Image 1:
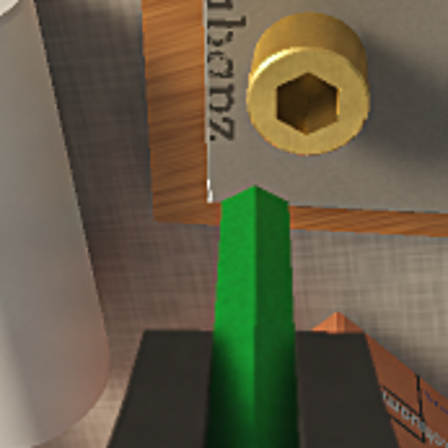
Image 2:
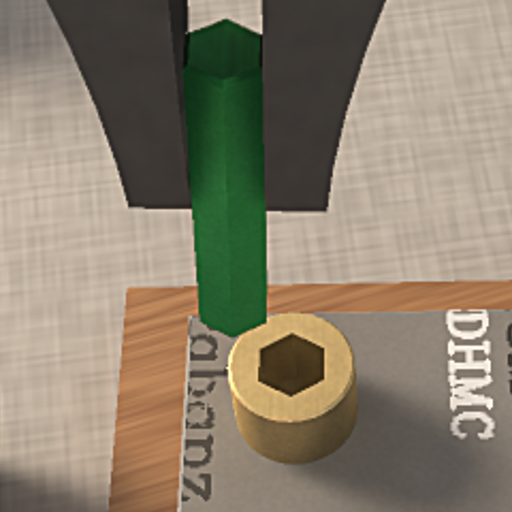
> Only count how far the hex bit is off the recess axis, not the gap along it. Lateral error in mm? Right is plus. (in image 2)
-5.8 mm
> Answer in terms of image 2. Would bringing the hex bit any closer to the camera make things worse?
Yes
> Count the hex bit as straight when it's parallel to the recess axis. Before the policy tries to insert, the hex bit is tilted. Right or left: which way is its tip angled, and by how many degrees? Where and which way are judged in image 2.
Left, 4 degrees
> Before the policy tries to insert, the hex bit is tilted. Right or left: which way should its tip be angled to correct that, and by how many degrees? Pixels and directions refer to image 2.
Right, 4 degrees
